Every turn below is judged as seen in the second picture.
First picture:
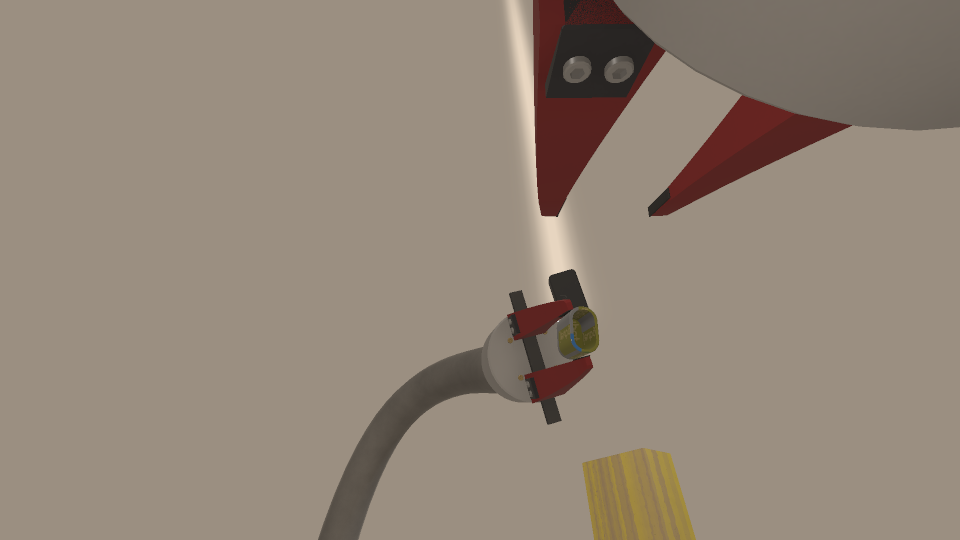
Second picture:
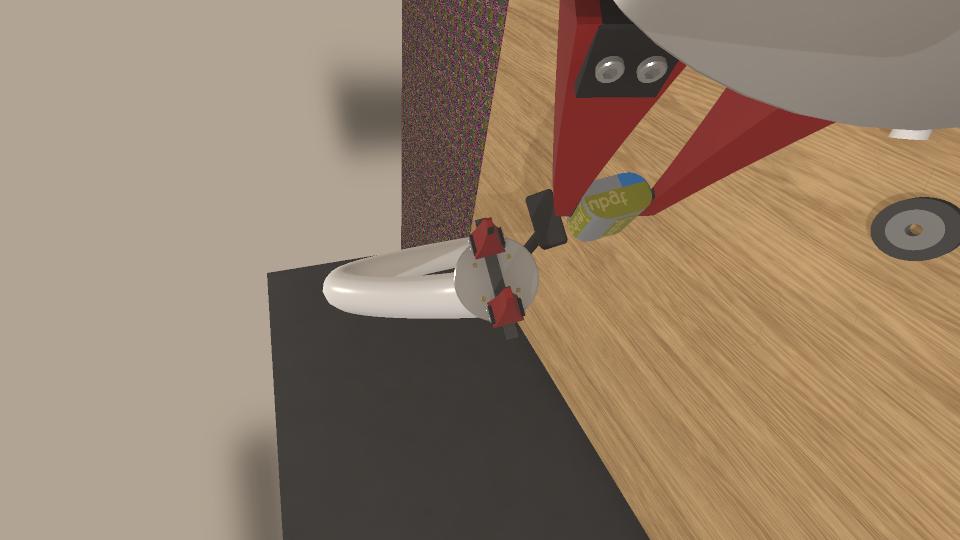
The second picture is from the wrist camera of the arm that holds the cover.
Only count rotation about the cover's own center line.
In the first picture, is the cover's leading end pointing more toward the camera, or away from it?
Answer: toward
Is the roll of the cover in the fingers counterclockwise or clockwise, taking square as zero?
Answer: counterclockwise
